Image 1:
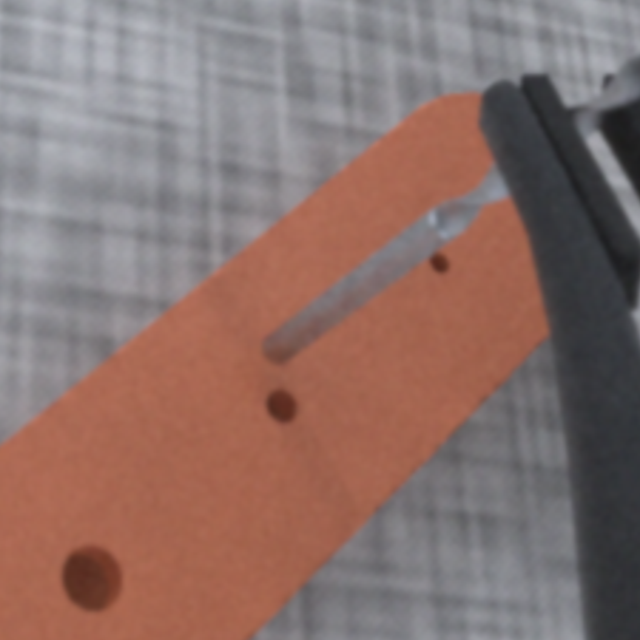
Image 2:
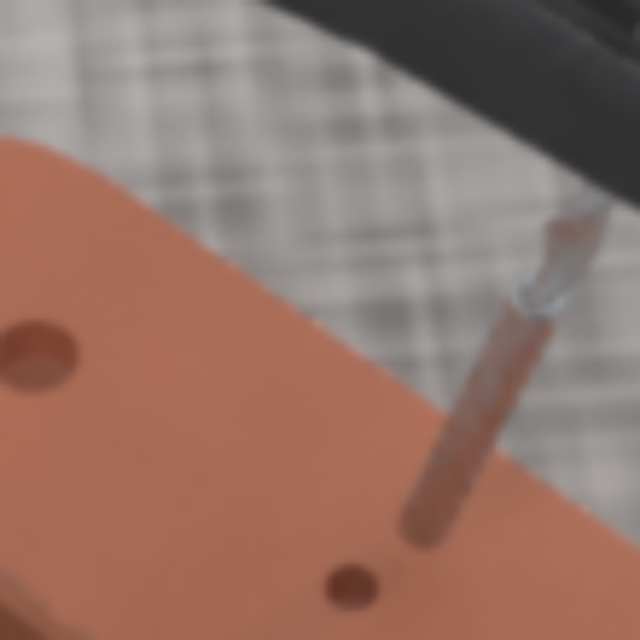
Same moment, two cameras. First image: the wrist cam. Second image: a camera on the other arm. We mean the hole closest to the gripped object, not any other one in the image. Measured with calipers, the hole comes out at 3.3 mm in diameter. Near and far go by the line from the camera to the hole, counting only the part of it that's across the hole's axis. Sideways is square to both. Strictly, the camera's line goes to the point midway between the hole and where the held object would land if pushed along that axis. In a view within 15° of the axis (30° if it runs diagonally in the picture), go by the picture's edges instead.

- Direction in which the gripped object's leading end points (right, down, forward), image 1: [-0.50, 0.57, 0.65]
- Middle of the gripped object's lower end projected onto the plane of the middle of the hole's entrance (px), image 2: [418, 554]
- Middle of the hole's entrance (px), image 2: [351, 587]
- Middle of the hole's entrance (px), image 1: [281, 406]
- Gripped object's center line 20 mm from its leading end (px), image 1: [403, 253]
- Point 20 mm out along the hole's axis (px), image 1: [383, 335]
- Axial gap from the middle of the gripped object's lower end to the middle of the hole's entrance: 2.6 mm
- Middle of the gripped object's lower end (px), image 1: [272, 352]

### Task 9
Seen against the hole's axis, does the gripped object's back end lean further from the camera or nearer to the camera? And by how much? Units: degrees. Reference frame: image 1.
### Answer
Further, 12°

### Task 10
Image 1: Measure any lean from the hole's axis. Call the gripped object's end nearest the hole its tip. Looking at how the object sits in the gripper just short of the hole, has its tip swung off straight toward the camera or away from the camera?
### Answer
Its tip has swung 12° toward the camera.
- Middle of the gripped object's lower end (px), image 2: [421, 528]

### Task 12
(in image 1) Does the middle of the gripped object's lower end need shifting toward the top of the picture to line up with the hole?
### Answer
No
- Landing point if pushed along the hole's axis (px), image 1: [261, 361]
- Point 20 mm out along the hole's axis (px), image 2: [373, 367]
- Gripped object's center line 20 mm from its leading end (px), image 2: [512, 351]
